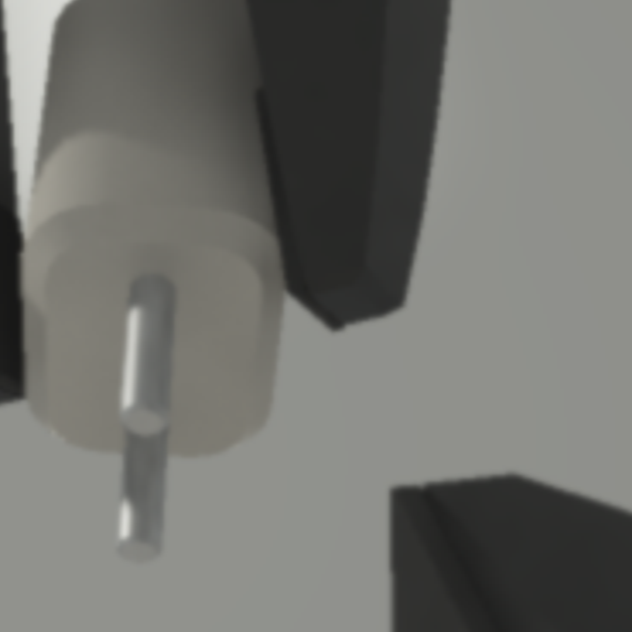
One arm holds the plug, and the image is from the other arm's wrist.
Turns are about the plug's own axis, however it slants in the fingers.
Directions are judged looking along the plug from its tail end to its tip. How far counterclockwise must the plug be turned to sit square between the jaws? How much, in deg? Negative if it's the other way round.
-23
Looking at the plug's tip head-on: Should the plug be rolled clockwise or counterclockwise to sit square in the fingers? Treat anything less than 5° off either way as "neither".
counterclockwise
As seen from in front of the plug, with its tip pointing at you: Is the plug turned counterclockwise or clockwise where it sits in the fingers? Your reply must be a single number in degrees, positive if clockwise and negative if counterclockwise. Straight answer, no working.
23
